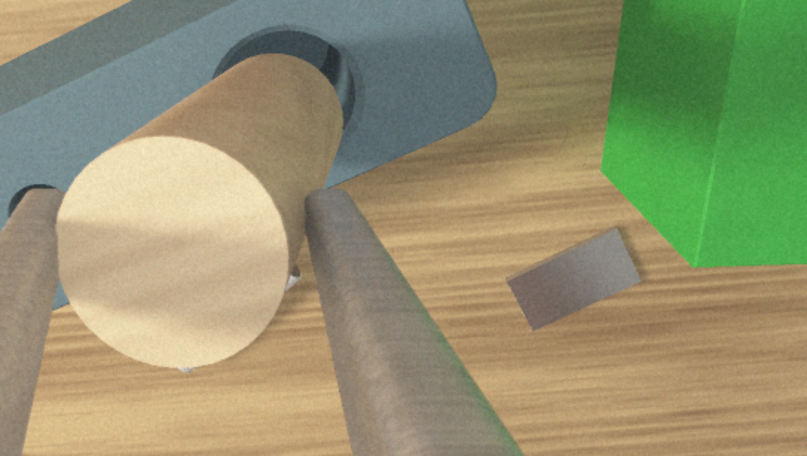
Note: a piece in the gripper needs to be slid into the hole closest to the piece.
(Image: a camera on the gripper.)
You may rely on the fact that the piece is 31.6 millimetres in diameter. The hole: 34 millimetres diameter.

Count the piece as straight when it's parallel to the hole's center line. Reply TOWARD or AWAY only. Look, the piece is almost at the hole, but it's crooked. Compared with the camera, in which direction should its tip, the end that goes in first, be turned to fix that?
TOWARD
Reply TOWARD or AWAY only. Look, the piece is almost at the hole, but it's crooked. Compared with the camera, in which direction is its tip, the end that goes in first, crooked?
AWAY
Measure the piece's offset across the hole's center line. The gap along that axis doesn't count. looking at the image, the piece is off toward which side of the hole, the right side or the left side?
the left side
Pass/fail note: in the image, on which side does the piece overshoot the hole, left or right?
Left
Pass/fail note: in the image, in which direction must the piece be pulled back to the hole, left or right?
Right
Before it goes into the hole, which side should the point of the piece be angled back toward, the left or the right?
It should be angled back toward the left.
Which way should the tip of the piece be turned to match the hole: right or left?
Left
